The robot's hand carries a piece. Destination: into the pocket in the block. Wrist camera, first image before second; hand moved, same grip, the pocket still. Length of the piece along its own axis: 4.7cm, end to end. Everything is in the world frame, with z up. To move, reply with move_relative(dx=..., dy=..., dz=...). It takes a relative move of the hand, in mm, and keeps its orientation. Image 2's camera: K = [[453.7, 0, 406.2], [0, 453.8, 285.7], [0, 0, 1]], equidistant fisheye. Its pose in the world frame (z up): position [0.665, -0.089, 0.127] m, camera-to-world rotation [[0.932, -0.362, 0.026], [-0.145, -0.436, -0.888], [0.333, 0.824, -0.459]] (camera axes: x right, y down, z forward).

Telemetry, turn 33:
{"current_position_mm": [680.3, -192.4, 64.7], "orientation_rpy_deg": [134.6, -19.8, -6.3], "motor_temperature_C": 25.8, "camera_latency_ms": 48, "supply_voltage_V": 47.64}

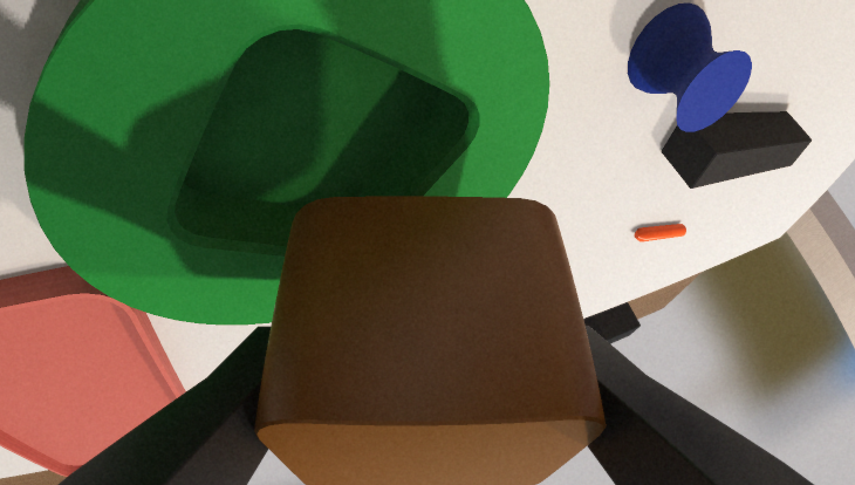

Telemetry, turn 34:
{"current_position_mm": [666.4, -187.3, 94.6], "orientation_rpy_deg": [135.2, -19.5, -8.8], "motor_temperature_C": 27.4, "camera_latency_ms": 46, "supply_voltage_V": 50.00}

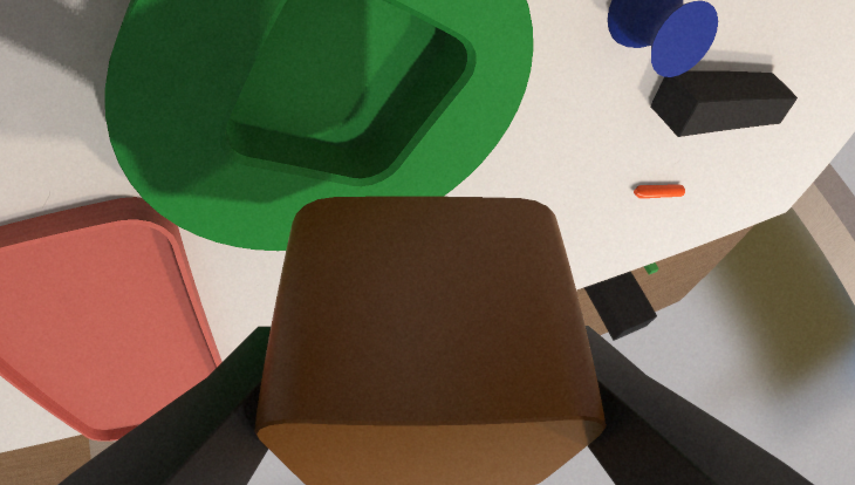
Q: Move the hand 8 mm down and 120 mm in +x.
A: move_relative(dx=120.0, dy=0.0, dz=-8.0)
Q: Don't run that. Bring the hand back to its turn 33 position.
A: move_relative(dx=13.9, dy=-5.1, dz=-29.9)
